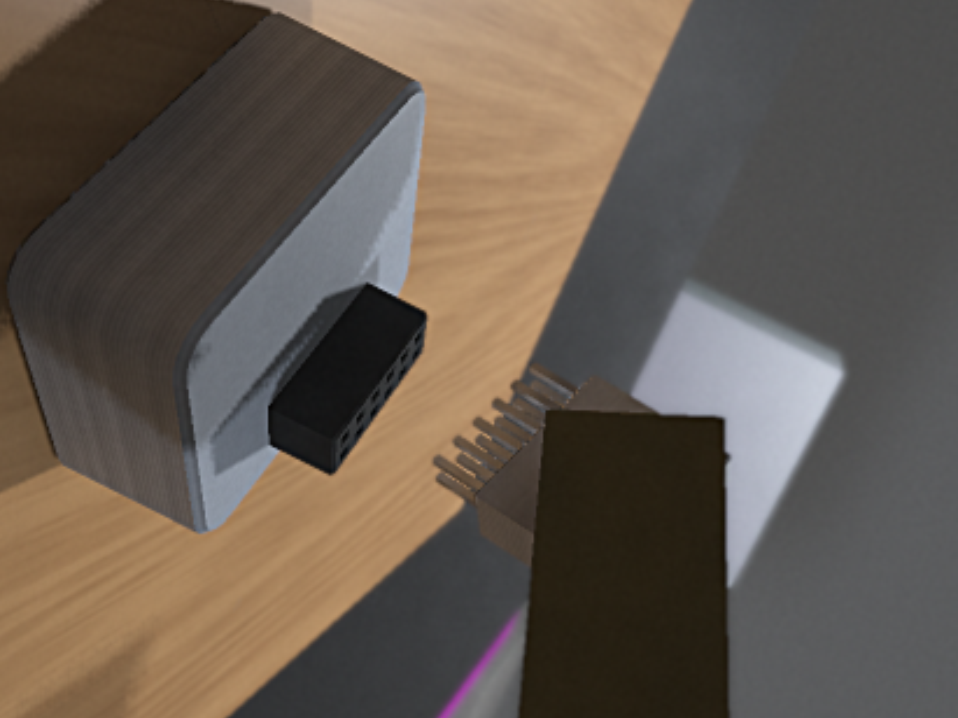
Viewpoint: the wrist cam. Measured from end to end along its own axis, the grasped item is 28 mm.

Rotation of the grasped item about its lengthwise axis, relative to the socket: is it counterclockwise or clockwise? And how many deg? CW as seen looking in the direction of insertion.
counterclockwise, 2°
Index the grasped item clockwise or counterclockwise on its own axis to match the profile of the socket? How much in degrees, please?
clockwise, 2°
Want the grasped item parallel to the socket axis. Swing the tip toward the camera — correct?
yes
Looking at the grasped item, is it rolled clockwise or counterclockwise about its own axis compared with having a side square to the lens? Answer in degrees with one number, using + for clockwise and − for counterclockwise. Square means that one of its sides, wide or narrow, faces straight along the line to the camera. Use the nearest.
28
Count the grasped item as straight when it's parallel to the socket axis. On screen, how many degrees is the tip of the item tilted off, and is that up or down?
5°, up
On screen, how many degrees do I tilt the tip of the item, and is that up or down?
5°, down
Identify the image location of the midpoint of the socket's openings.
[382, 393]
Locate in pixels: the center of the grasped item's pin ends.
[486, 420]
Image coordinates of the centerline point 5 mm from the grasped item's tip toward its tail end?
[518, 440]
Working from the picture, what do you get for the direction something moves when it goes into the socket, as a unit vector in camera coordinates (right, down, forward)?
[-0.89, -0.45, 0.01]
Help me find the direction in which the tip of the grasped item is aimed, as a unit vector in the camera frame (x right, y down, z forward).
[-0.82, -0.49, 0.30]
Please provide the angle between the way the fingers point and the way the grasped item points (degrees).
56°
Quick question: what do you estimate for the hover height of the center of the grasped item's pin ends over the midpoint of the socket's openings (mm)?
14 mm
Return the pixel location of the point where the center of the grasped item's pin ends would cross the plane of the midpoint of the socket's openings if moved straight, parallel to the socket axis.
[385, 370]
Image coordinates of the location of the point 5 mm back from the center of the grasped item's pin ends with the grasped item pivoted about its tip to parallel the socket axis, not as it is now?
[523, 439]
